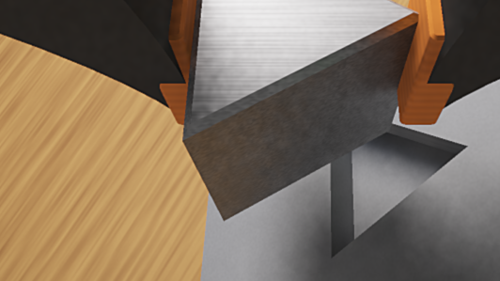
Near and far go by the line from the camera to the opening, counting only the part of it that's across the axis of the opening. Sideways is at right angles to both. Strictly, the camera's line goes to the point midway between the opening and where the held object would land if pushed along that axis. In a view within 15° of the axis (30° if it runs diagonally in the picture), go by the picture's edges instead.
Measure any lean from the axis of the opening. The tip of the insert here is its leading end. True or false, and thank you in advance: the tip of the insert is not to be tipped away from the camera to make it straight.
True
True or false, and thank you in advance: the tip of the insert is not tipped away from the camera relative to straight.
False
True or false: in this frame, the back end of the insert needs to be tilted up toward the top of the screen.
False
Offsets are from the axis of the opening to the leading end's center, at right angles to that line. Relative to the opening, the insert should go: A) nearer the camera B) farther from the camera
A
